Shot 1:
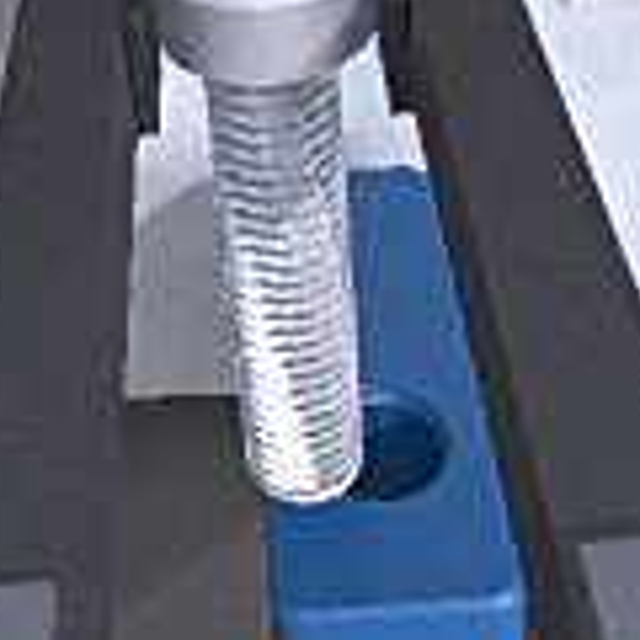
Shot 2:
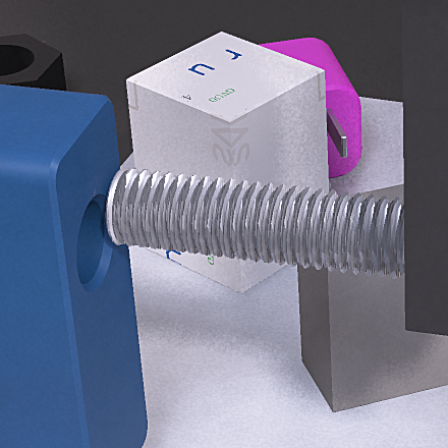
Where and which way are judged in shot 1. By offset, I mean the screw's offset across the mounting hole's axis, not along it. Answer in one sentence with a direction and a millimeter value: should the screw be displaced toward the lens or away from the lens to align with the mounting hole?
It should be displaced 2.9 mm away from the lens.
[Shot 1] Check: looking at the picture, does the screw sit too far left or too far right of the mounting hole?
Too far left
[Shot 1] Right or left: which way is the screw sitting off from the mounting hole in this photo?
left
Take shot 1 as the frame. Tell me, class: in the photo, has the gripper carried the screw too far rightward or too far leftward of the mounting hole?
It has carried it too far leftward.
